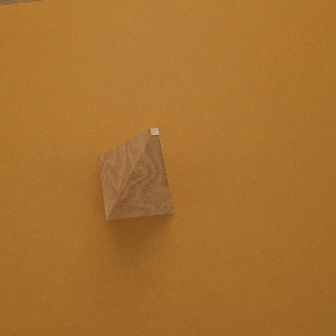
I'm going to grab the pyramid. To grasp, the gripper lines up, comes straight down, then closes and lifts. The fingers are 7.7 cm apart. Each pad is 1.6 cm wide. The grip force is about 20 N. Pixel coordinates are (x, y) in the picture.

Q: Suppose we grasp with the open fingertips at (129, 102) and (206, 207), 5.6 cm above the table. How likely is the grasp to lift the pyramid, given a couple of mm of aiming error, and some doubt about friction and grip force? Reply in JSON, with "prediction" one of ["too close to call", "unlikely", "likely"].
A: {"prediction": "too close to call"}
